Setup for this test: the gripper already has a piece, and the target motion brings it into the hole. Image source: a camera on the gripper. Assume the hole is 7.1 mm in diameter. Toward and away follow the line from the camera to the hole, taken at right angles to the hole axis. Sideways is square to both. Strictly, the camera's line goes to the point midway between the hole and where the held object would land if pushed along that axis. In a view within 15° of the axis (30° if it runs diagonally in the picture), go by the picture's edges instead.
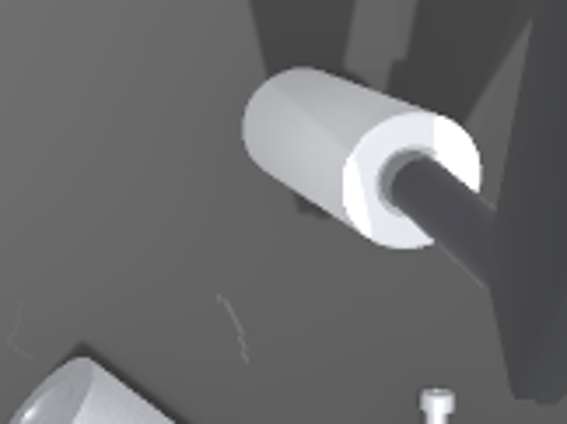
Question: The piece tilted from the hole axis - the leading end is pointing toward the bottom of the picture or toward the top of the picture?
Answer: up
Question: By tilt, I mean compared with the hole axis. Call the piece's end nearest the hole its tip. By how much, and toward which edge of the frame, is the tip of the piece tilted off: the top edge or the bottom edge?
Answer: 7° toward the top edge
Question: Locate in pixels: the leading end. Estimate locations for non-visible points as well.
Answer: (418, 184)
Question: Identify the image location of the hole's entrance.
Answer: (413, 181)
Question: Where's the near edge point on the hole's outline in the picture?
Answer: (387, 169)
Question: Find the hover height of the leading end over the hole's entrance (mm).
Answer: 2 mm
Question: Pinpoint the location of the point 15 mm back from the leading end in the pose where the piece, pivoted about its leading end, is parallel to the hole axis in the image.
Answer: (467, 209)
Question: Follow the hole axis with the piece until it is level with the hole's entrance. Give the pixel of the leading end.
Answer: (413, 182)
